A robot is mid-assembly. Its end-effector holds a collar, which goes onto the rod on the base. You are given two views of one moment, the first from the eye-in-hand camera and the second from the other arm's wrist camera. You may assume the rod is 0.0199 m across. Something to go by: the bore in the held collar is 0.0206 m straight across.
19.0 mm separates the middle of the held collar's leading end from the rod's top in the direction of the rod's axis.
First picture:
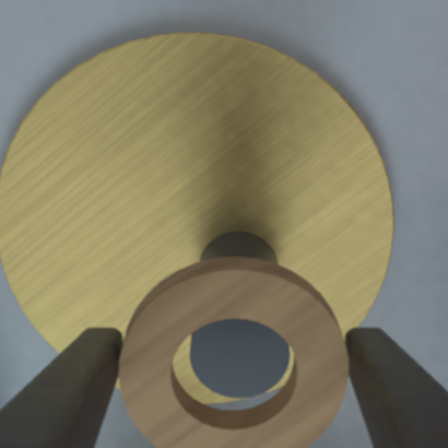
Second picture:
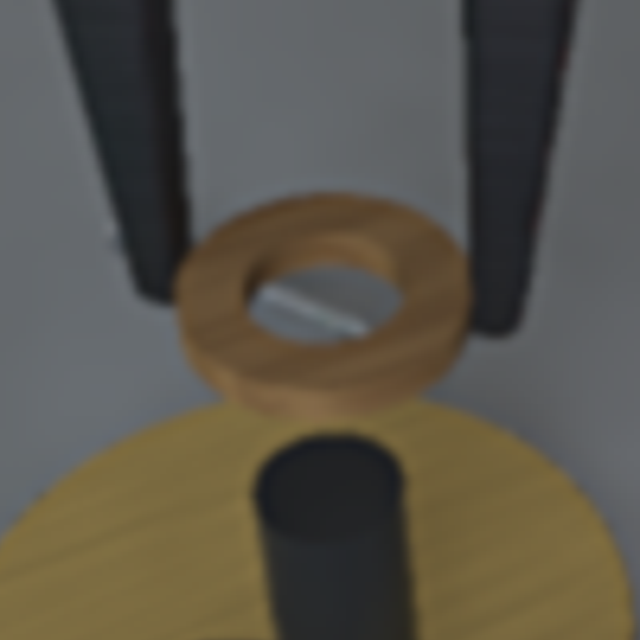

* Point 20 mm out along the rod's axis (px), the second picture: (314, 375)

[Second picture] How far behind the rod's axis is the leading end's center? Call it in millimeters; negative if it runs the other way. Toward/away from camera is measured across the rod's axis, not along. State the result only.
+11

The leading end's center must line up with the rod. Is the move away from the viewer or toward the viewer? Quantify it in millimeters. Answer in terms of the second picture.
11 mm toward
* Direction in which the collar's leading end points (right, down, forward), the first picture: [-0.03, -0.31, 0.95]

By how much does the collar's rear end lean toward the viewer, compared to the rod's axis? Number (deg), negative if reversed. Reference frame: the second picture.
0

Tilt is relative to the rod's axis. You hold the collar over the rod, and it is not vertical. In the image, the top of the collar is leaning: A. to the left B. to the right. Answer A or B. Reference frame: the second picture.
B

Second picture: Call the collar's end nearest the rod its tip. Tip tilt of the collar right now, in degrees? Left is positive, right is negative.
+2°
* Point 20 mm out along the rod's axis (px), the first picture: (240, 416)

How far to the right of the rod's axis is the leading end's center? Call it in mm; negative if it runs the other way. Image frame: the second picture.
+2

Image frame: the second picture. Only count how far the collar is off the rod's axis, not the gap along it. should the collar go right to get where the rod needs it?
no
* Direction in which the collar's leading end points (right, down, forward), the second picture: [-0.02, 0.77, 0.64]
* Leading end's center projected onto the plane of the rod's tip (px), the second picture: (339, 424)
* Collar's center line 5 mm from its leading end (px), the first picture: (234, 373)
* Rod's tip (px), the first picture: (239, 355)
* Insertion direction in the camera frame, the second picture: [0.01, 0.77, 0.64]
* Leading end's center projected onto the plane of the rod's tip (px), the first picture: (233, 304)
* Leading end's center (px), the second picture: (326, 319)
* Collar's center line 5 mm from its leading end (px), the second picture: (324, 289)
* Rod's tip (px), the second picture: (328, 486)
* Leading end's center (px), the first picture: (233, 357)
